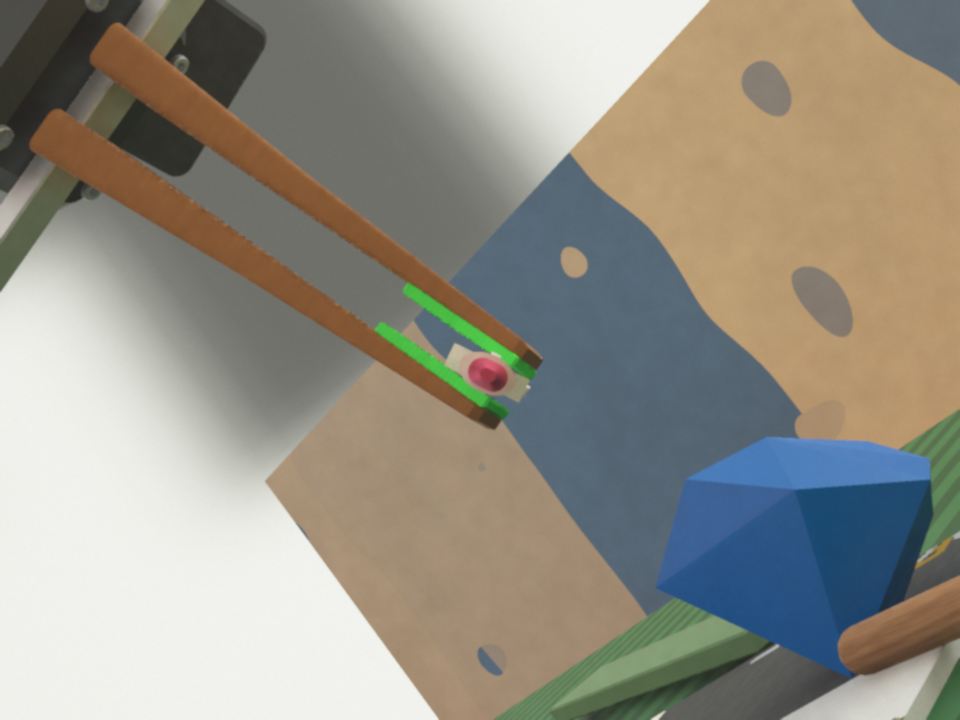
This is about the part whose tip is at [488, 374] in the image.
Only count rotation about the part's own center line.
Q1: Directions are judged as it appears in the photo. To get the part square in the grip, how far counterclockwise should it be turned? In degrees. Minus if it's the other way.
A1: -9
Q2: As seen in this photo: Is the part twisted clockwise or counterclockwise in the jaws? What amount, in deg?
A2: 9 degrees counterclockwise
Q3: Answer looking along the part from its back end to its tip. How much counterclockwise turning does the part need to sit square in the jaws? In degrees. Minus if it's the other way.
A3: 9
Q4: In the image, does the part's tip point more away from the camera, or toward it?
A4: Toward
